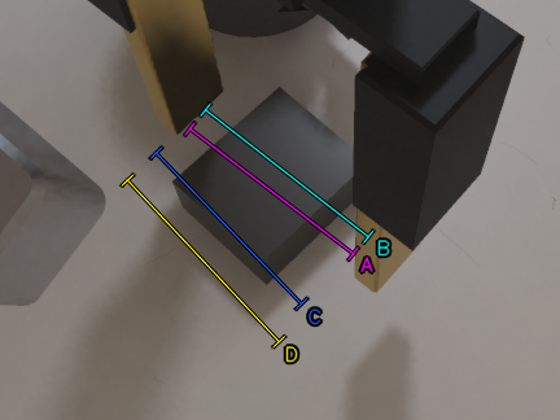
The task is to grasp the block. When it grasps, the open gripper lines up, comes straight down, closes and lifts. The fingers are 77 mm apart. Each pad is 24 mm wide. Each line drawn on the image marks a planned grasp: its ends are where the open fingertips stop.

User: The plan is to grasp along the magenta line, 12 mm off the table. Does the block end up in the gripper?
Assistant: Yes.
